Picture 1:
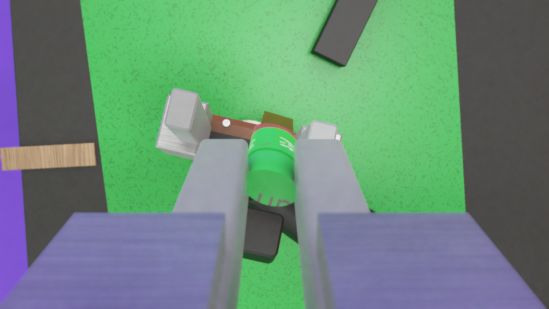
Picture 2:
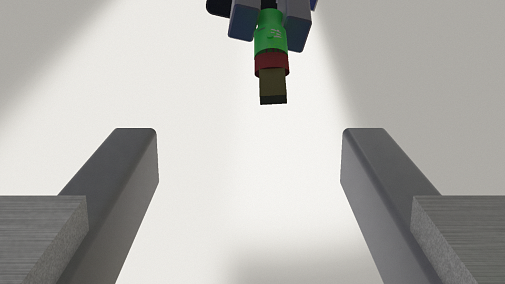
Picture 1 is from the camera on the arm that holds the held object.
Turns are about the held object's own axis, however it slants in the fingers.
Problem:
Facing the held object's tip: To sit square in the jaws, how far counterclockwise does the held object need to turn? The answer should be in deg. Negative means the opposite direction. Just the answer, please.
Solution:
-17

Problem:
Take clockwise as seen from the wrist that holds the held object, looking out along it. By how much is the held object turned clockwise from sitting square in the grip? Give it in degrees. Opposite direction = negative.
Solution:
17
